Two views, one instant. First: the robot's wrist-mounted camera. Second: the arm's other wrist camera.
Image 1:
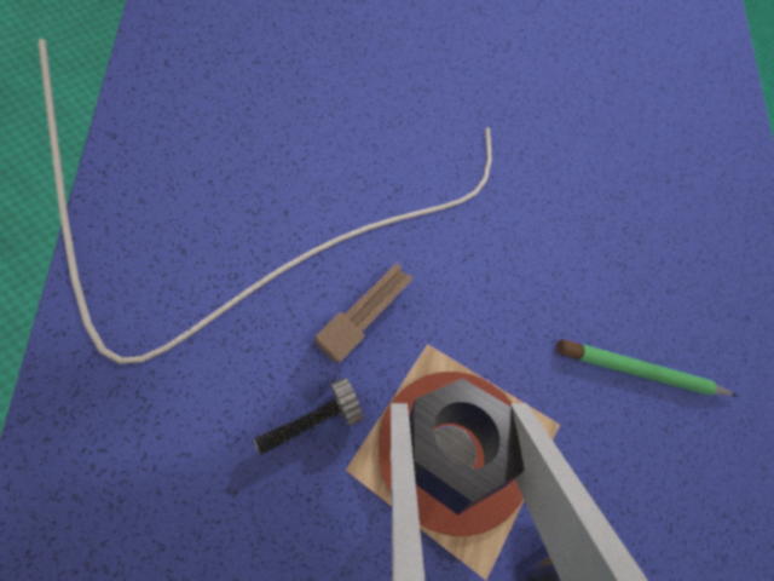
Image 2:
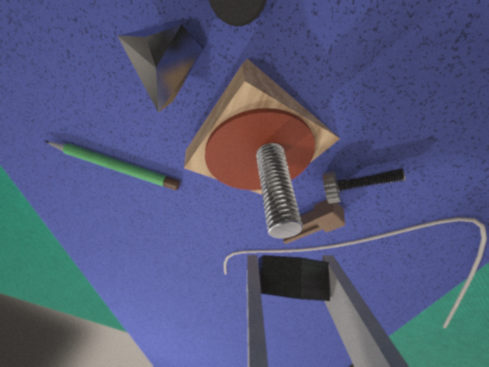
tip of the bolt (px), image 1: (450, 452)
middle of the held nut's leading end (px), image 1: (453, 452)
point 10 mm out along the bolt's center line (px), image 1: (452, 451)
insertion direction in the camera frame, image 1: [0.08, 0.43, 0.90]
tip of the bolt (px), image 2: (285, 231)
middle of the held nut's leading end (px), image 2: (291, 259)
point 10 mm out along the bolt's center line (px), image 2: (288, 248)
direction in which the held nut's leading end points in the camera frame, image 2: [0.10, -0.93, 0.36]
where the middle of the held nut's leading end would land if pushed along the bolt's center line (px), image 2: (285, 230)
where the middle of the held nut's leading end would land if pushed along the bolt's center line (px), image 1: (450, 455)
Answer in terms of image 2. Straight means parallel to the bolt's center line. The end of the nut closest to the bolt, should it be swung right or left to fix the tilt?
It should be swung left.
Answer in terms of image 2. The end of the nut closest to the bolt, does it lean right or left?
It leans right.
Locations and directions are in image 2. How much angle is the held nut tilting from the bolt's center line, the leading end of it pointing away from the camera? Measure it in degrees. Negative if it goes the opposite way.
-14
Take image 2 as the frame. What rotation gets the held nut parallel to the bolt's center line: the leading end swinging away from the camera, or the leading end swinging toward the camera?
away
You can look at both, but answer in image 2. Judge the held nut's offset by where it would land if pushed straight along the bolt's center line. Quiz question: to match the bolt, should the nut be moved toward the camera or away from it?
Away from it
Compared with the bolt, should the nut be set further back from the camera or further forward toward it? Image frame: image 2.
Further back
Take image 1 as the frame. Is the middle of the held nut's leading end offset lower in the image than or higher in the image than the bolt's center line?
lower
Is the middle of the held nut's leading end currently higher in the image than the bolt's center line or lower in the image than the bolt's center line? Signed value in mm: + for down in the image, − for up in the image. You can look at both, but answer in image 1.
0.9
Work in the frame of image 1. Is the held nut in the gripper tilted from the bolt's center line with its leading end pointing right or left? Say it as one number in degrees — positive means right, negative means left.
-10
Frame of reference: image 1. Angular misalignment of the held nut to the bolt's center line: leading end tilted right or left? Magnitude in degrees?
left, 10 deg
